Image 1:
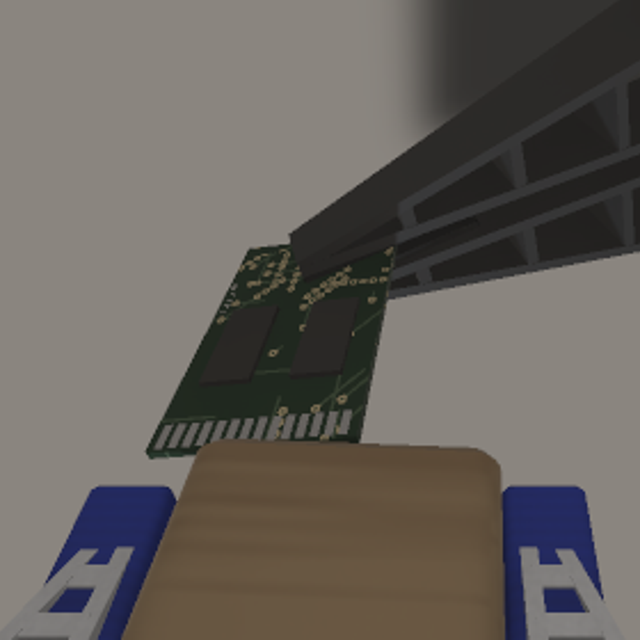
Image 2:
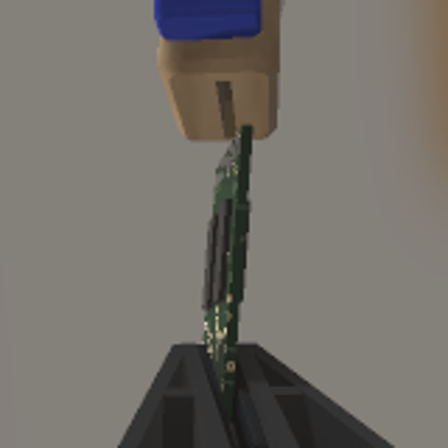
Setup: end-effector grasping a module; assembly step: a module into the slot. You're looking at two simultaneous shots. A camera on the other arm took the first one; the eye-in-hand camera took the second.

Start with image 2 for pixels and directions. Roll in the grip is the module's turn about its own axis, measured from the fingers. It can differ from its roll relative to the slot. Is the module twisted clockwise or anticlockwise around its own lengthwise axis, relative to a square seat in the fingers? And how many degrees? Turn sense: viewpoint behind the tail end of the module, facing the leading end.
0 deg
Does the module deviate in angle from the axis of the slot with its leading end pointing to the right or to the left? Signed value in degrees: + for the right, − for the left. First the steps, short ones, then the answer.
Leading end at [233, 148]
30 mm back along its center line: [218, 339]
If it were straight, that would be at [229, 340]
The difference has a component of 10.5 px to the left
At about 6.52 px/mm, that's 10.5 / 6.52 = 1.6 mm
Its tail end leans asin(1.6 / 30) = 3° that way, so its leading end points to the right
Final answer: 3
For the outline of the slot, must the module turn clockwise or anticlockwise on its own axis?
anticlockwise
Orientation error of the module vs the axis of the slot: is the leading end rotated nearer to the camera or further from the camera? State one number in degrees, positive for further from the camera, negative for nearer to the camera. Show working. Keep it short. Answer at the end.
If it were straight, the module would be seen about 77° from end-on
It's seen about 77° from end-on
Its tail end leans 77 - 77 = 0°
Final answer: 0
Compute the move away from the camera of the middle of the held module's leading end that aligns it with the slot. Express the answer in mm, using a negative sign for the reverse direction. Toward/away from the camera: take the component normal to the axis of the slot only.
-13.2
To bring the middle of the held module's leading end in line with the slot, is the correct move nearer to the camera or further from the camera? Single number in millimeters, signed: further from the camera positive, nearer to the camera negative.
-13.2
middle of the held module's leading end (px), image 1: [250, 448]
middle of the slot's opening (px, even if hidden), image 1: [346, 469]
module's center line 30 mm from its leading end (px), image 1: [307, 288]
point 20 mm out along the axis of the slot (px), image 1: [370, 342]
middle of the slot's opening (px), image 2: [227, 112]
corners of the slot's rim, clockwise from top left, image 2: [215, 81], [230, 81], [237, 137], [224, 138]
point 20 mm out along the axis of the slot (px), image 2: [224, 251]
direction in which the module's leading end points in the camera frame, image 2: [0.08, -1.00, 0.01]
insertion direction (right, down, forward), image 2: [0.02, -1.00, 0.02]
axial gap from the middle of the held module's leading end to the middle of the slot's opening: 2.1 mm
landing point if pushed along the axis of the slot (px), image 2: [233, 135]
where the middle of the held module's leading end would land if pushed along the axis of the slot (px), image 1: [245, 463]
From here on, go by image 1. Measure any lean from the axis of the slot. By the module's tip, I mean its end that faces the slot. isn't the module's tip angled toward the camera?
yes
